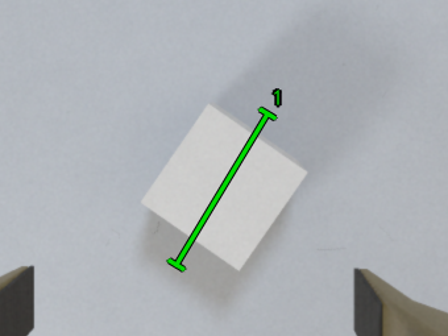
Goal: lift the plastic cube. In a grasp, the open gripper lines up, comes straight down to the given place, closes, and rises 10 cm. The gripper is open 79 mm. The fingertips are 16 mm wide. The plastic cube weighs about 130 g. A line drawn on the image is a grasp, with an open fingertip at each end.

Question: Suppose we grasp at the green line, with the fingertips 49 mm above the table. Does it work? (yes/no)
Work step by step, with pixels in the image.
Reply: Open fingertips: (176, 264) and (267, 113)
Way in: clear.
The fingers overlap it by 4 mm from their tips.
Width at the pads: 53 mm
Once gripped, the pads press on it head-on.
Weight: about 130 g
Center of mass: (225, 179), 0 mm horizontally from the middle of where it's gripped
The pads can hold that.
Answer: yes
